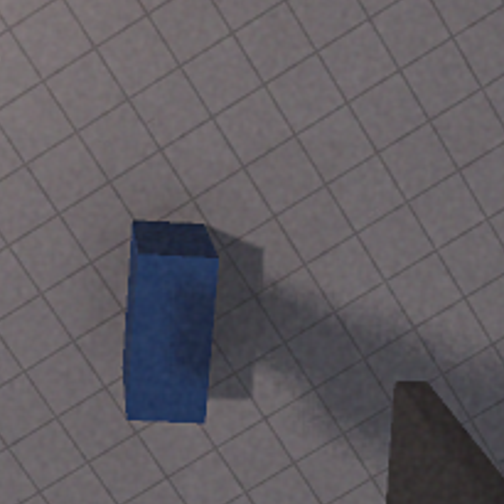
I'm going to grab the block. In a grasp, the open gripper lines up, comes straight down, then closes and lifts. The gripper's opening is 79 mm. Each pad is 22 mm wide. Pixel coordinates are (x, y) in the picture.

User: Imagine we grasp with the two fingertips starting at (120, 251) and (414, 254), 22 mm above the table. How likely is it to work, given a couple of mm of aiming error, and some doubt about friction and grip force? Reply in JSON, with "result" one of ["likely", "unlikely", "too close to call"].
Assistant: {"result": "too close to call"}
